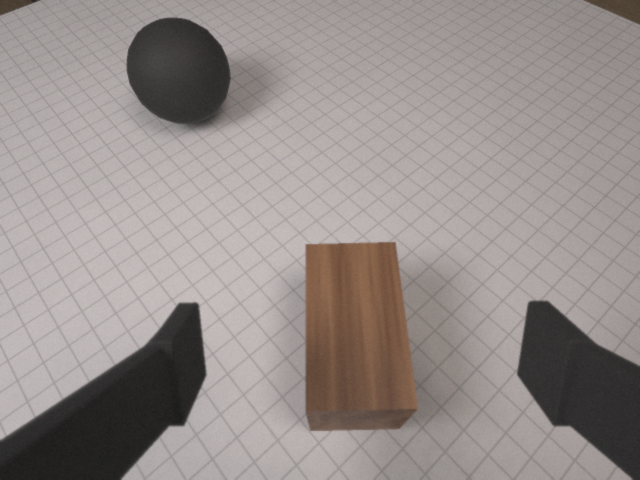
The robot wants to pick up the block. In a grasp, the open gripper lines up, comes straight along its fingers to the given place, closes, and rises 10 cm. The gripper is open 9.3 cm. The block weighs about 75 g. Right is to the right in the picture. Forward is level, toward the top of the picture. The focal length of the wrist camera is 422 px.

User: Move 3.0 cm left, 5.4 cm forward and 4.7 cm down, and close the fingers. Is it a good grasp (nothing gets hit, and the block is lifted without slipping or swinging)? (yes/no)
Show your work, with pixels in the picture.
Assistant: Open fingertips: [182, 260] and [385, 259]
Their height above the table: 3.5 cm
Way in: a finger hits the block at [405, 317].
Answer: no

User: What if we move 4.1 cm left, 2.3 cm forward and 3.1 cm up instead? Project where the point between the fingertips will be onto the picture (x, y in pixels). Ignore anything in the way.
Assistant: [207, 215]

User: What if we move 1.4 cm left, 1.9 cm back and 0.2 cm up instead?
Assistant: [313, 406]

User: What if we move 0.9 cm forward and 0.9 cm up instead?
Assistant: [361, 298]

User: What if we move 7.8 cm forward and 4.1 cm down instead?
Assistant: [347, 208]
